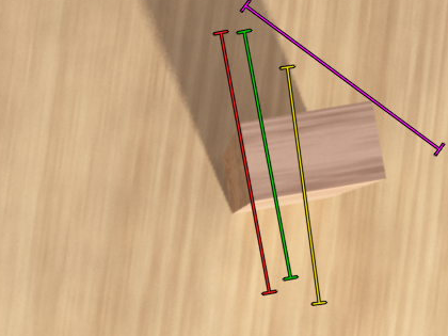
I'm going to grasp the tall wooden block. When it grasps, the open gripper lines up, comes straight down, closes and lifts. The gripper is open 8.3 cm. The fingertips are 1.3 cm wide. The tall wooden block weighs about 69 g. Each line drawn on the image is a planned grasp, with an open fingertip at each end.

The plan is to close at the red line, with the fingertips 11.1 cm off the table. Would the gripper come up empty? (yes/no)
yes
